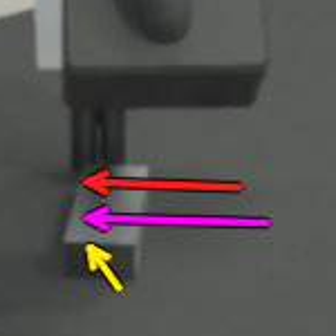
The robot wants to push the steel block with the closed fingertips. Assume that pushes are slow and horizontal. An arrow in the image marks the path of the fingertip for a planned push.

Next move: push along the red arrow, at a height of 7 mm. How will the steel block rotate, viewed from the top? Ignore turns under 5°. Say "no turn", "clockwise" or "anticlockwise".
anticlockwise
